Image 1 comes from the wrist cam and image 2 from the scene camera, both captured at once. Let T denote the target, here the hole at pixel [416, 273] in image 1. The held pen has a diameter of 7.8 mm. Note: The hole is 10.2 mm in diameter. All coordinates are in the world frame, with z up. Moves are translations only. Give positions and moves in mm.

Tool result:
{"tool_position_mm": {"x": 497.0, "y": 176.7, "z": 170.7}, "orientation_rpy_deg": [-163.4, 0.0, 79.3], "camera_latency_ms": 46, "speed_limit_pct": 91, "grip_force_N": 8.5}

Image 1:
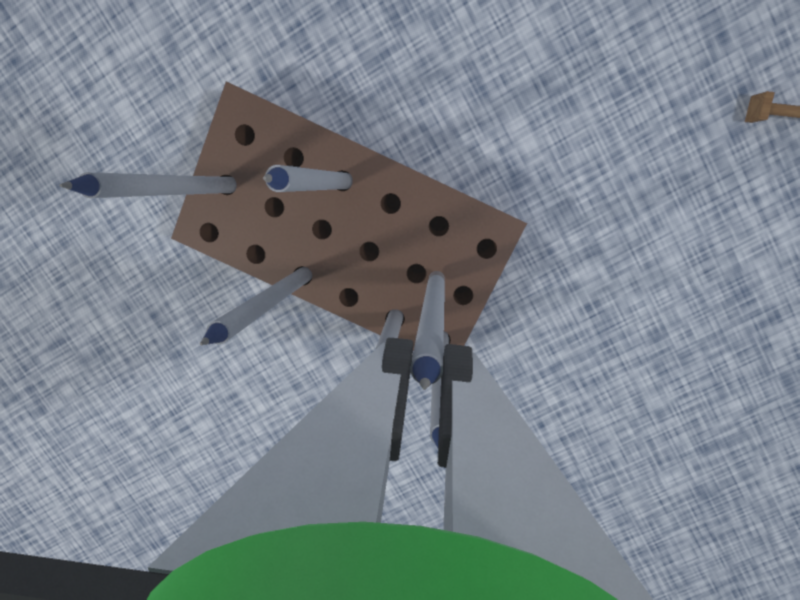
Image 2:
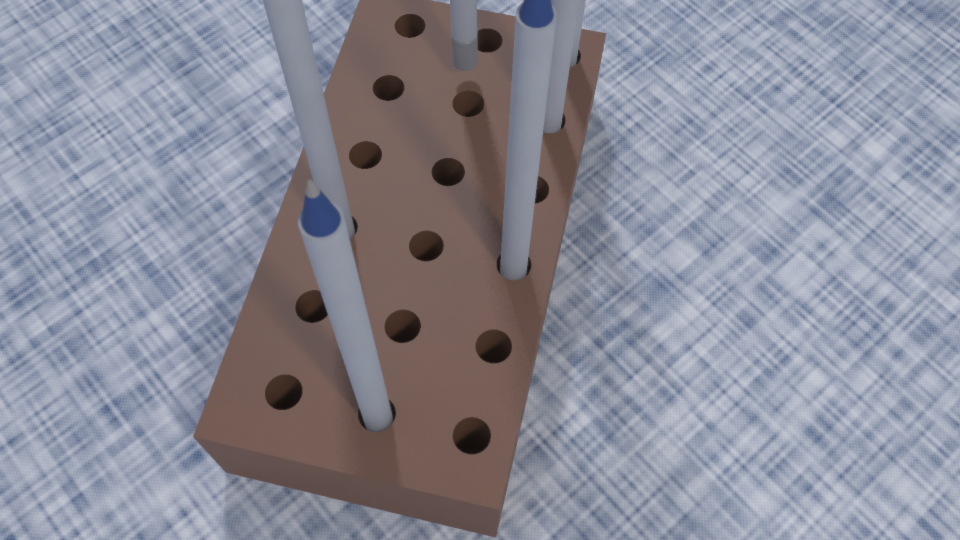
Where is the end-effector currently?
{"x": 497.0, "y": 176.7, "z": 170.7}
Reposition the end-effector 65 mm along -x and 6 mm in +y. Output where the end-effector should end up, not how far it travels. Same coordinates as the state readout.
{"x": 432.0, "y": 182.7, "z": 170.7}
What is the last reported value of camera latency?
46 ms
